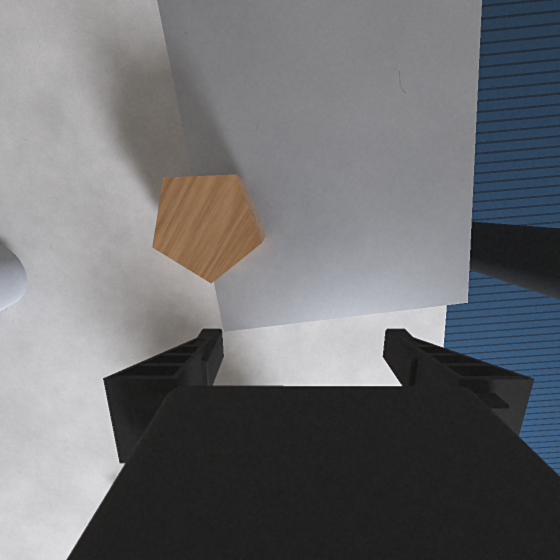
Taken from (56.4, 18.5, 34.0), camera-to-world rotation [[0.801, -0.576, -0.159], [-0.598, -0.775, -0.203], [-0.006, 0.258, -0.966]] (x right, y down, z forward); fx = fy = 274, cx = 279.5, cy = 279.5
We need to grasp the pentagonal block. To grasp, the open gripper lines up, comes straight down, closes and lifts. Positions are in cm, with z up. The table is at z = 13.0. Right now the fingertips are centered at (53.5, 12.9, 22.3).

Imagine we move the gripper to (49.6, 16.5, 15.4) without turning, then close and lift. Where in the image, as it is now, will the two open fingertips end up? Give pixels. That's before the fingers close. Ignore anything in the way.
(169, 289) and (275, 289)

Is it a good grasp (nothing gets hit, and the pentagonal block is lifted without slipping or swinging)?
No.

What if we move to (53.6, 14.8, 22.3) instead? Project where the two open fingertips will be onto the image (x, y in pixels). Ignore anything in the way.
(197, 312) and (362, 312)

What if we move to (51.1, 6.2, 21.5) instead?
(270, 446) and (404, 447)
